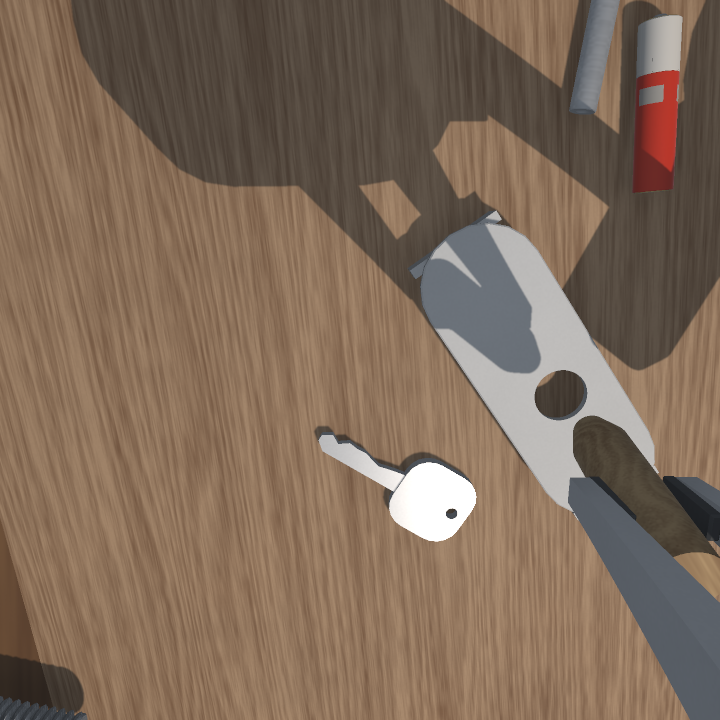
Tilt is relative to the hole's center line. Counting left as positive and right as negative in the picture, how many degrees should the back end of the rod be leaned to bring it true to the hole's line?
-1.6°
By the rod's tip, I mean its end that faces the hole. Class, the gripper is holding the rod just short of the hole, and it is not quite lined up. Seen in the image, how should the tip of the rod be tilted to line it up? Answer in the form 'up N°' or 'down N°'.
down 11.4°
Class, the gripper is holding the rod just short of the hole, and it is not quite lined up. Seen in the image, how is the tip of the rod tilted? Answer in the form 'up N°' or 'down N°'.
up 11.4°
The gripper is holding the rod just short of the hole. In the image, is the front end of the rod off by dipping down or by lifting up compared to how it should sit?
up
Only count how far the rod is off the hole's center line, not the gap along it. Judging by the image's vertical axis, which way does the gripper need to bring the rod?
Up
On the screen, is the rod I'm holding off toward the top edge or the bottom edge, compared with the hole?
bottom
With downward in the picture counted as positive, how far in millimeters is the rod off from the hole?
+2.1 mm
